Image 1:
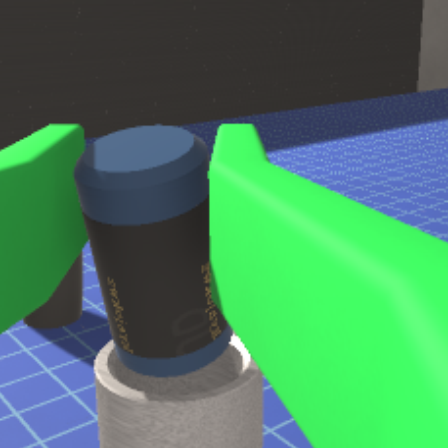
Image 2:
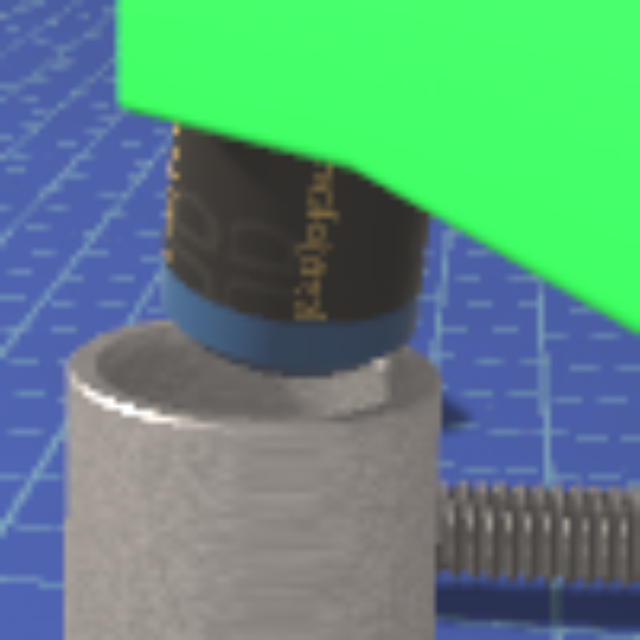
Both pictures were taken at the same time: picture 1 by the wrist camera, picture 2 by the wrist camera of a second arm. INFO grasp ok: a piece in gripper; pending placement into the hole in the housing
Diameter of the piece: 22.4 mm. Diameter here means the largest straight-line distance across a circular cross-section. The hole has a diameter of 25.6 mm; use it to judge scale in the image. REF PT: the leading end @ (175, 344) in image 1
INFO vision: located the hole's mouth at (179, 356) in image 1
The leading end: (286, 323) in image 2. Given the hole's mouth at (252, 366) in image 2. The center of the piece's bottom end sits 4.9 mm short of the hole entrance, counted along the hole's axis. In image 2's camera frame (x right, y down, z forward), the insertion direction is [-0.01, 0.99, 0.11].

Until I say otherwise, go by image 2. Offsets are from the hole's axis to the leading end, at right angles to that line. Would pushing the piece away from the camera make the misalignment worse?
No
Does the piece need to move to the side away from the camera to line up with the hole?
Yes
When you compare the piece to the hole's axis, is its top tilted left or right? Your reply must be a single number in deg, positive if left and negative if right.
-4
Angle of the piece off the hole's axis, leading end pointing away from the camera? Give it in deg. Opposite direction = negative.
12
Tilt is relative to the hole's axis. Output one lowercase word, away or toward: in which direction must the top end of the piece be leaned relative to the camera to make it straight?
away
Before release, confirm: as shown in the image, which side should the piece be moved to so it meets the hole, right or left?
Left
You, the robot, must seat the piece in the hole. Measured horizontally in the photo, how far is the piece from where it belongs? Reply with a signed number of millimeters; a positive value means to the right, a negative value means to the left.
+3 mm
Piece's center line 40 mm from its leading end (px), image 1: (139, 151)
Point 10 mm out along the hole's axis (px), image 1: (177, 310)
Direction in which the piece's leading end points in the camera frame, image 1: [0.11, 0.88, 0.47]
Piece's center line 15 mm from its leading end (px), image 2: (302, 167)
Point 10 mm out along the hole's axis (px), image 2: (254, 256)
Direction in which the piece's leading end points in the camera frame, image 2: [-0.06, 0.95, 0.32]
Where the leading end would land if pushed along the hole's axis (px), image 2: (285, 377)
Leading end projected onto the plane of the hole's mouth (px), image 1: (176, 367)
